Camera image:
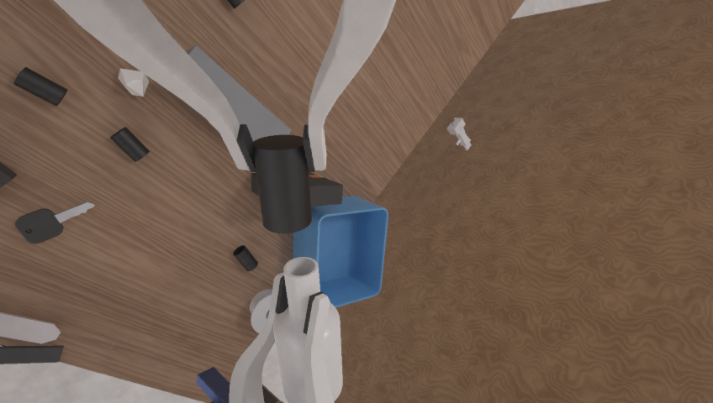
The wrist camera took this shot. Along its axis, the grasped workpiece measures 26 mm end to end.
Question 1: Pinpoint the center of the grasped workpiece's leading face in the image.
(287,221)
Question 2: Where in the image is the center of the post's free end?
(300,266)
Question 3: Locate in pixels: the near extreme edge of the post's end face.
(302,277)
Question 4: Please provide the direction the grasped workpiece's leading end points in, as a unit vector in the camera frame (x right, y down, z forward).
[-0.01, 0.89, 0.45]
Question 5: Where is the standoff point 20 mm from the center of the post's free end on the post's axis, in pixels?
(295,217)
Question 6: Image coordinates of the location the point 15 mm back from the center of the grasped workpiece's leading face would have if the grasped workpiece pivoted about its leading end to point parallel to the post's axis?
(282,178)
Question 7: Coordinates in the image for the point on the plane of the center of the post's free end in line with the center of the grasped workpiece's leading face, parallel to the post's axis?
(293,270)
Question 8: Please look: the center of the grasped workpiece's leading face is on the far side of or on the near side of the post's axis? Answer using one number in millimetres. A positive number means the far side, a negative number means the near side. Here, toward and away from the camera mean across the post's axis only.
-1.4
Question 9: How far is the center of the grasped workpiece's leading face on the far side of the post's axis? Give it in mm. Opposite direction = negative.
-1.4
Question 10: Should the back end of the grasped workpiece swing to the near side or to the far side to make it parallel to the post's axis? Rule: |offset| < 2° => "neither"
neither
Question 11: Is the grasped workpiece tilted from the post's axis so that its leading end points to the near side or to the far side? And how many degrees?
near side, 1.0°
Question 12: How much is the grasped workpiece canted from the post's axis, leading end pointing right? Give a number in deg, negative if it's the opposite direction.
-1.3
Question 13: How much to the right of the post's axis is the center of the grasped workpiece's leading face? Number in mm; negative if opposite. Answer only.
-2.7
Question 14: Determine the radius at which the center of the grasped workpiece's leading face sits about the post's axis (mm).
3.0 mm
